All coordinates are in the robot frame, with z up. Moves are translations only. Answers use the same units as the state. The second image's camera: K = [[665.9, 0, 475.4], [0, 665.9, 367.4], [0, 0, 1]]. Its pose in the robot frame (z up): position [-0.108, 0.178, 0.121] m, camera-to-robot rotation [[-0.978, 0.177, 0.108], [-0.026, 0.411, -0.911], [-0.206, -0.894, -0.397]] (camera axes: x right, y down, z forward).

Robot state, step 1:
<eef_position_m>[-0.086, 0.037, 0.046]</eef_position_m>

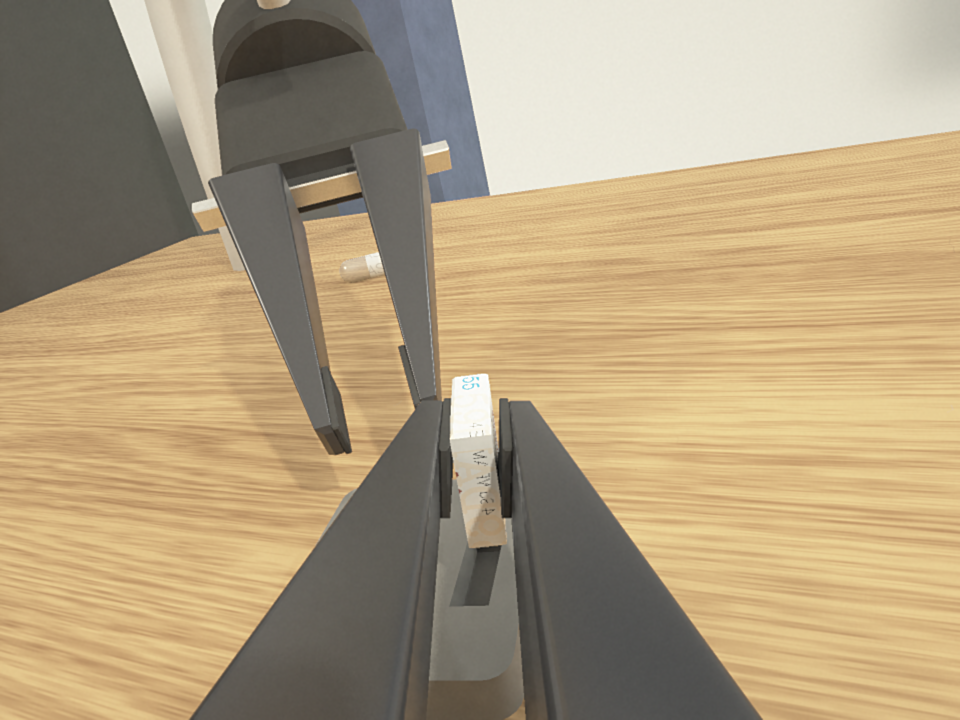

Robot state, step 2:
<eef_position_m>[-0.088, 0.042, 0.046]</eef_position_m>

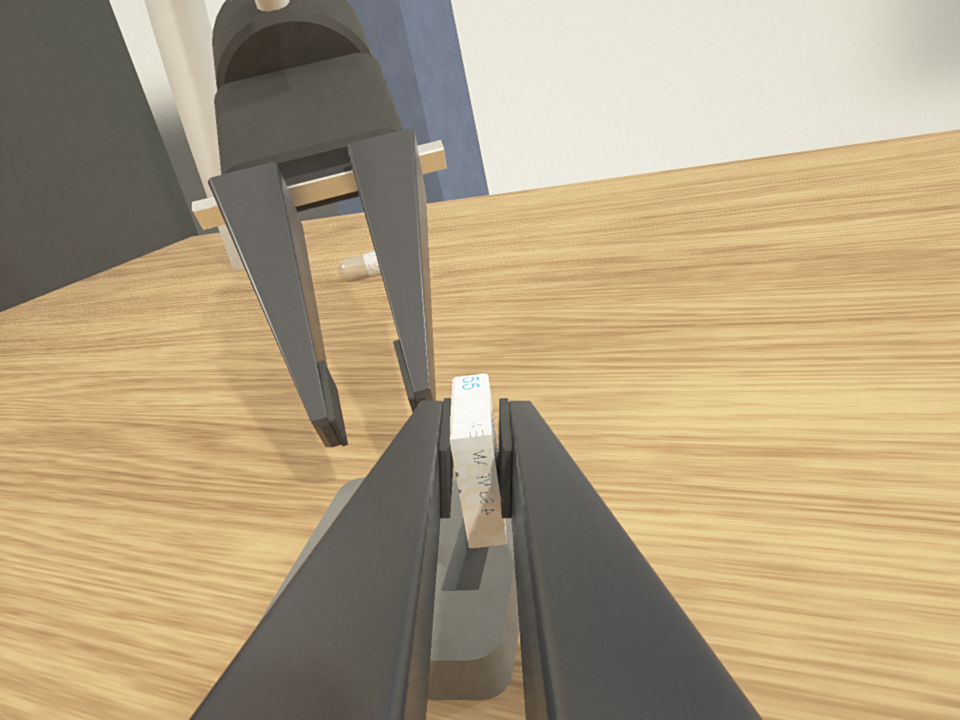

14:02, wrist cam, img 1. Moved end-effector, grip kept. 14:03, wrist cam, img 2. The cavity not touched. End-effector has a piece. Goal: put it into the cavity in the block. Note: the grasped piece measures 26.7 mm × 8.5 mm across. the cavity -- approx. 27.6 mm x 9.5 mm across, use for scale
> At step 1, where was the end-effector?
[-0.086, 0.037, 0.046]

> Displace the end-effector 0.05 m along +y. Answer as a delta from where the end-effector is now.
[0.000, 0.050, 0.000]
